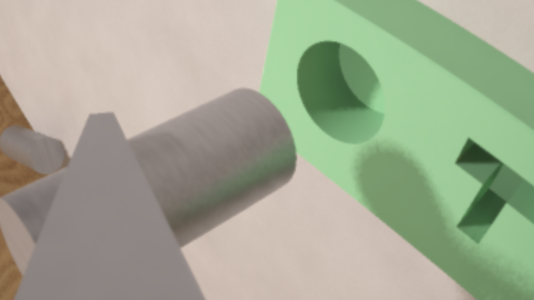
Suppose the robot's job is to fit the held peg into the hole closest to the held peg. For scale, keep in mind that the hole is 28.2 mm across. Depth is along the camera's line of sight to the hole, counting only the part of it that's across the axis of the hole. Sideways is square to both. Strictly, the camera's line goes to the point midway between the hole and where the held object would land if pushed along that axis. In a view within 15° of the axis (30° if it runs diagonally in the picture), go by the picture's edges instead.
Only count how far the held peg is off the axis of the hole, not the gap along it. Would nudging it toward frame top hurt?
Yes
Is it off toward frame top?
Yes
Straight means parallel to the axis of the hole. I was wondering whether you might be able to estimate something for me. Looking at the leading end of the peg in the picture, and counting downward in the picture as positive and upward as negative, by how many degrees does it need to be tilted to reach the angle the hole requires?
-3°
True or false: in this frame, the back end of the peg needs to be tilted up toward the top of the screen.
False
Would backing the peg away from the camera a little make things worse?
No
